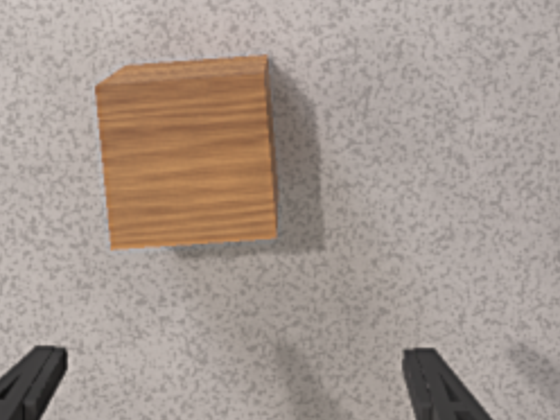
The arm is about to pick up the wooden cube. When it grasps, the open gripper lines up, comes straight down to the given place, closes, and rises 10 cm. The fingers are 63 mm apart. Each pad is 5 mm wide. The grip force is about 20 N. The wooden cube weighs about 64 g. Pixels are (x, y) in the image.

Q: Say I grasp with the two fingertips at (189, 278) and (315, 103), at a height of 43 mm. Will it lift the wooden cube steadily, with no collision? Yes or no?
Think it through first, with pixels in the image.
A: Way in: clear.
The fingers overlap it by 4 mm from their tips.
They meet a corner or a slope.
That's too steep for friction to hold.
Answer: No
